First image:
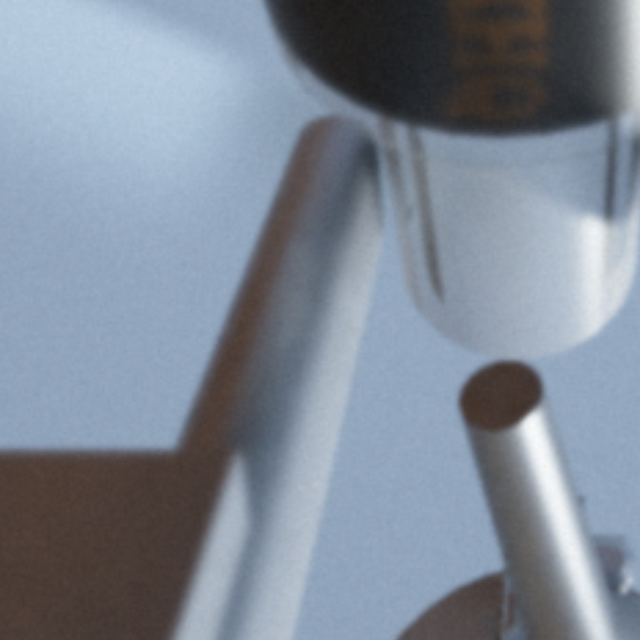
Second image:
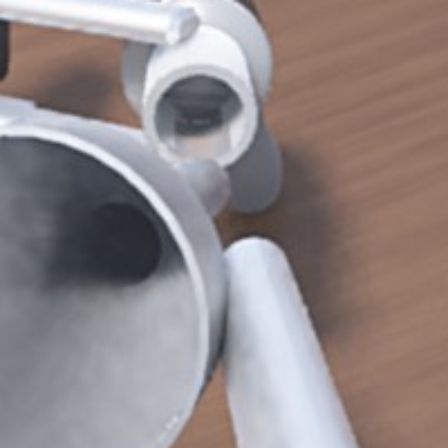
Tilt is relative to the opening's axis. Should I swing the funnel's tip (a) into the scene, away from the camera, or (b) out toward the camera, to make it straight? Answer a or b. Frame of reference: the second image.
b
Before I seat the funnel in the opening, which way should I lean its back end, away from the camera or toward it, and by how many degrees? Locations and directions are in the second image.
Away from the camera, by 12 degrees.
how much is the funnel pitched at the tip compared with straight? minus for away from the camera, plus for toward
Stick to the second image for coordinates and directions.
-12°
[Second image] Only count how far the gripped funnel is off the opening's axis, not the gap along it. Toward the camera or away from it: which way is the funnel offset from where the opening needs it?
Away
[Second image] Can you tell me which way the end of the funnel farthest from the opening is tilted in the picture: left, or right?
Left
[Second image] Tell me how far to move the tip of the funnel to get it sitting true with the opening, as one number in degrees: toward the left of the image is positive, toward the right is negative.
13°
